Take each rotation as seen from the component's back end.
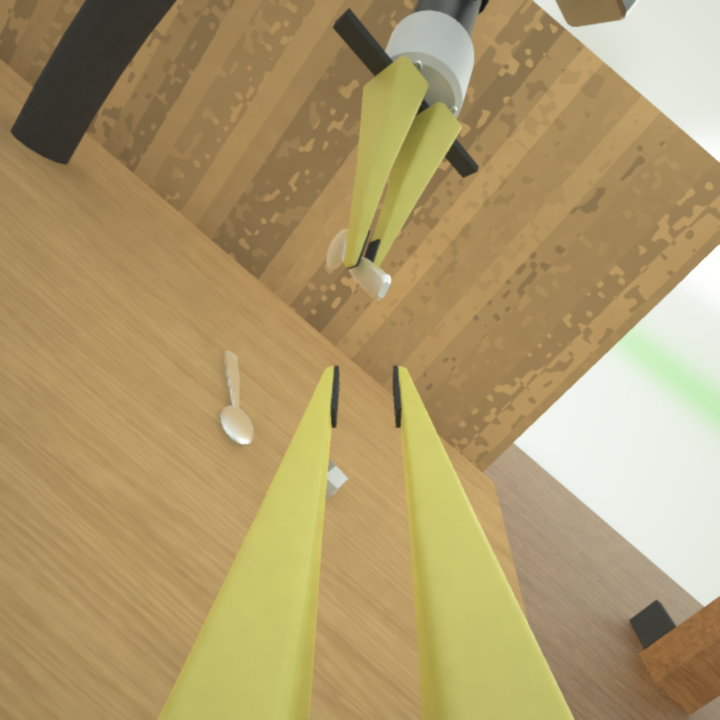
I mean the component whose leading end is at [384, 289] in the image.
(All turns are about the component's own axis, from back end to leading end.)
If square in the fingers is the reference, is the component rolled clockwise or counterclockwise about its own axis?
clockwise
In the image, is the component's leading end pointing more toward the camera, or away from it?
toward
